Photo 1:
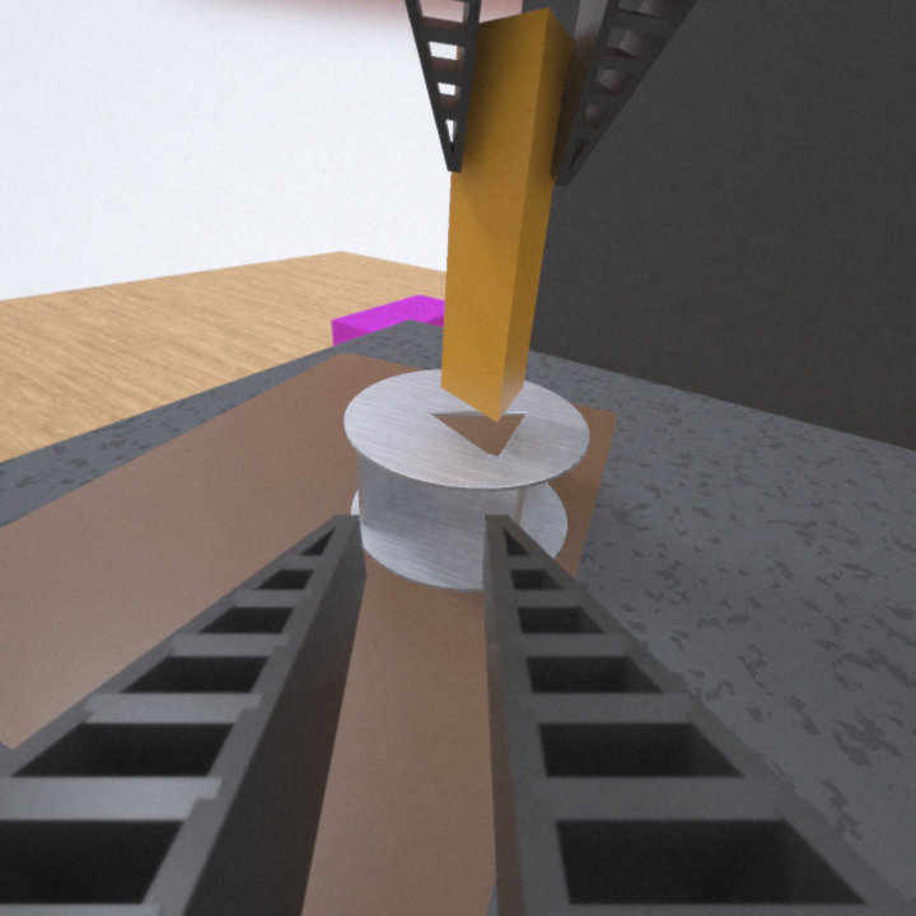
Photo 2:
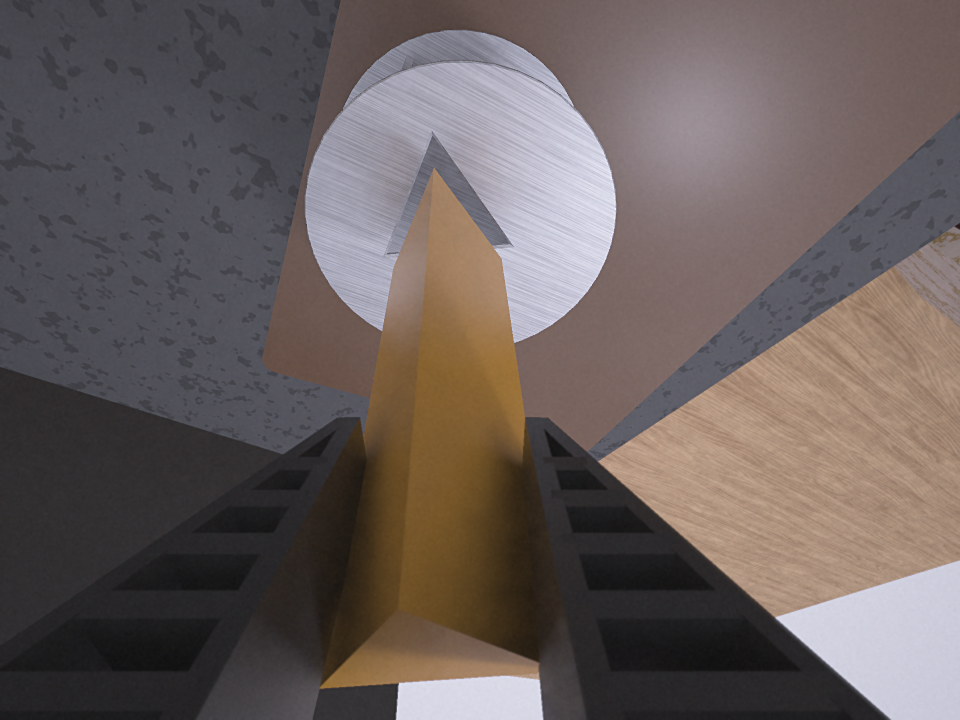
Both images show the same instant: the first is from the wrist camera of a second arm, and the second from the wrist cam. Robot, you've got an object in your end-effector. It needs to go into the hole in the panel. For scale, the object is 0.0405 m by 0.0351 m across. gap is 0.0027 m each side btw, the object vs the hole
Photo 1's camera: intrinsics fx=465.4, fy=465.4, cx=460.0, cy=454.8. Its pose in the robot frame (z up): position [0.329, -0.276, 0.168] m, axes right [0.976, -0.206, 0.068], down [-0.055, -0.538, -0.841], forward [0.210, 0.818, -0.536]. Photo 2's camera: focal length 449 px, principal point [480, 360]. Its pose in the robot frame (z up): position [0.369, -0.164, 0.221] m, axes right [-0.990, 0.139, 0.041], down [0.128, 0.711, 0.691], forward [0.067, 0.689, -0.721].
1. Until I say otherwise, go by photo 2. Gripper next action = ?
It's lined up and straight, so push it straight in.
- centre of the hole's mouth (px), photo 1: [484, 425]
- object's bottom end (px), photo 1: [486, 398]
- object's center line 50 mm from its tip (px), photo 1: [498, 286]
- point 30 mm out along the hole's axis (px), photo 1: [490, 366]
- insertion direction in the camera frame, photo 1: [-0.07, 0.84, 0.54]
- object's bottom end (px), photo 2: [443, 234]
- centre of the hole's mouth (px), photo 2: [443, 216]
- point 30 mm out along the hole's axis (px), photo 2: [441, 258]
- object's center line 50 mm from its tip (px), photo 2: [440, 324]
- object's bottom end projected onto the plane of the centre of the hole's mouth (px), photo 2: [444, 215]
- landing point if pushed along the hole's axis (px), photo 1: [483, 426]

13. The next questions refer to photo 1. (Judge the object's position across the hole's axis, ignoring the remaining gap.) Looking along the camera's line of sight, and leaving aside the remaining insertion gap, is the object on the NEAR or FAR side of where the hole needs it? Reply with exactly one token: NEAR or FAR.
NEAR
